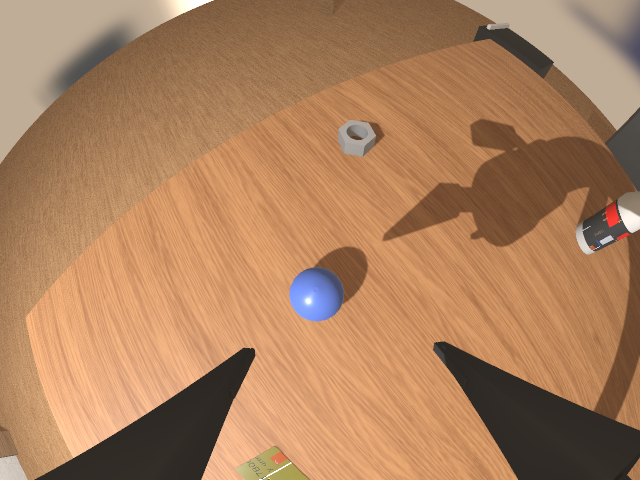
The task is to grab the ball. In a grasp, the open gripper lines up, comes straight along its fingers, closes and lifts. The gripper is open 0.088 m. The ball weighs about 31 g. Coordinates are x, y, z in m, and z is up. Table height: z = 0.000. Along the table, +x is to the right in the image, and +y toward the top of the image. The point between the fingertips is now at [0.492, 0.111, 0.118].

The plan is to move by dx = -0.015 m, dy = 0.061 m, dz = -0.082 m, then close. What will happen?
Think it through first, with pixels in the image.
Open fingertips: [266, 270] and [372, 269]
Their height above the table: 0.036 m
Way in: clear.
The fingers overlap it by 0.009 m from their tips.
They meet a corner or a slope.
That's too steep for friction to hold.
Answer: It slips out as the fingers close.
